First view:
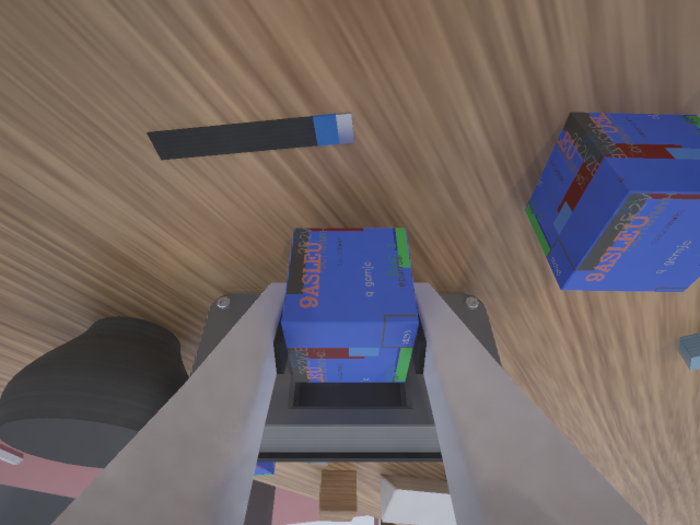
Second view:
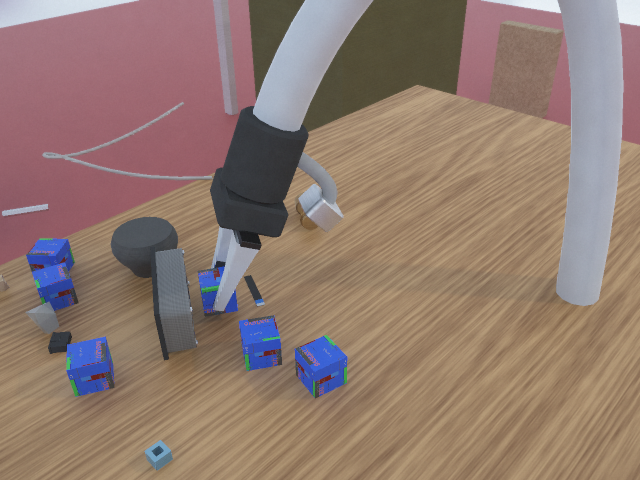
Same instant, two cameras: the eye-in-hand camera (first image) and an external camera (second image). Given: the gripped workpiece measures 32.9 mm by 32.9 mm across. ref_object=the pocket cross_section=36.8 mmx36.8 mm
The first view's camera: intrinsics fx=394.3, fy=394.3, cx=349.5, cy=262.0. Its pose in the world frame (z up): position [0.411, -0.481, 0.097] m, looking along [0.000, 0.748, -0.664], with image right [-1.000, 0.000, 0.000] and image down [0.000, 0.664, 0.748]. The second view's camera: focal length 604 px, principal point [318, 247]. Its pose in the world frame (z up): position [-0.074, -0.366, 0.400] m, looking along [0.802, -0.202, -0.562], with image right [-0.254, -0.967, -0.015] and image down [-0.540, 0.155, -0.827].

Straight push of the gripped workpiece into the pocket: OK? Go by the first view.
Yes. It's lined up and straight, so guide it straight in.
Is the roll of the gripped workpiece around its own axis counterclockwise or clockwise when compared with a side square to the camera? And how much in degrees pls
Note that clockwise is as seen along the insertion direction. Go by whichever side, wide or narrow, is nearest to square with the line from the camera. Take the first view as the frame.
0°
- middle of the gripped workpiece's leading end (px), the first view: [350, 334]
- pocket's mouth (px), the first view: [349, 352]
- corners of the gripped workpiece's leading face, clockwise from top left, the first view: [303, 294], [396, 294], [404, 382], [295, 382]
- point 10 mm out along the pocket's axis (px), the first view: [349, 337]
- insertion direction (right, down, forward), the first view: [0.00, 0.66, 0.75]
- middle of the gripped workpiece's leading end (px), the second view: [201, 293]
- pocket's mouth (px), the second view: [189, 295]
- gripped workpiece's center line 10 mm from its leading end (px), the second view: [211, 291]
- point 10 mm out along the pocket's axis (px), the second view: [199, 293]
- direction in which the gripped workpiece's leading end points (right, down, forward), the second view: [-0.97, 0.16, -0.20]
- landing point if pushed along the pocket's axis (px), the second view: [189, 295]
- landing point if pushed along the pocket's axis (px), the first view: [350, 352]
